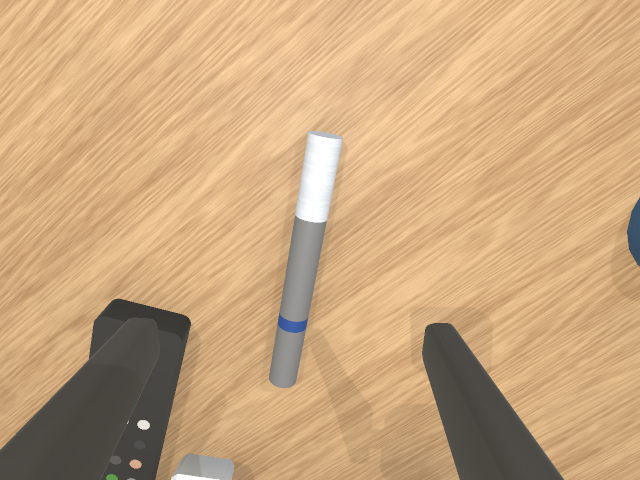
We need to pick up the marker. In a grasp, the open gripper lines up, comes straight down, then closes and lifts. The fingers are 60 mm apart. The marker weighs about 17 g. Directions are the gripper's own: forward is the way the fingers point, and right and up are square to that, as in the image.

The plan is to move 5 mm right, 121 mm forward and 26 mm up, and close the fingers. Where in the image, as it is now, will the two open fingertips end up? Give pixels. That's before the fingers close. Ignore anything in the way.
(250, 138) and (380, 141)

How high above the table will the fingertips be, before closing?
7 mm

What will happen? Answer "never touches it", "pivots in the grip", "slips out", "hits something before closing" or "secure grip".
secure grip
